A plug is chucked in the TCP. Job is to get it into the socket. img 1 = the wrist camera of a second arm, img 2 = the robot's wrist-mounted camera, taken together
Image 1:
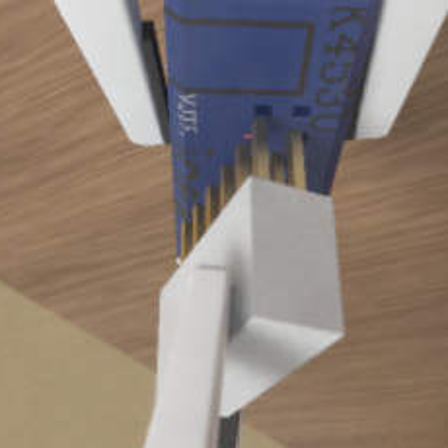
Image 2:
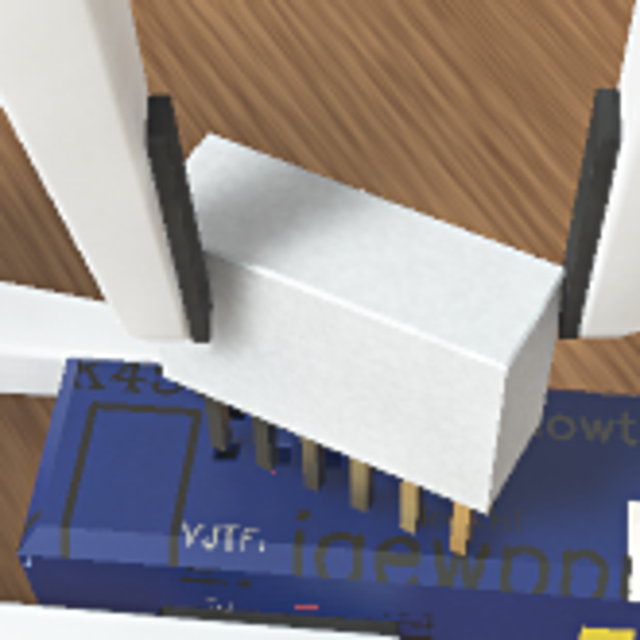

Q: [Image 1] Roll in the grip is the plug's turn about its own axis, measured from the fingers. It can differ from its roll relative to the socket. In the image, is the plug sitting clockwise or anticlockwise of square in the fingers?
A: clockwise

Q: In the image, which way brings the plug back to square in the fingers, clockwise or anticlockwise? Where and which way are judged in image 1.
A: anticlockwise

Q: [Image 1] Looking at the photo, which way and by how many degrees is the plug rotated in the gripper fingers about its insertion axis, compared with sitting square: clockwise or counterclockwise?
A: clockwise, 28°

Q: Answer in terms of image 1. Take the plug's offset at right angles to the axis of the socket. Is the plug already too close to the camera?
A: Yes

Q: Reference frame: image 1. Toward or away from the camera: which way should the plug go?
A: Away from the camera

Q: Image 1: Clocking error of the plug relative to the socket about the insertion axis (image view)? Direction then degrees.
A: CW 22 deg

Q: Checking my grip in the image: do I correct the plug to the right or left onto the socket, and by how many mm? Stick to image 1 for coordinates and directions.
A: Right, 5.6 mm

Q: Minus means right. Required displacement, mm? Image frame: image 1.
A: -5.6 mm
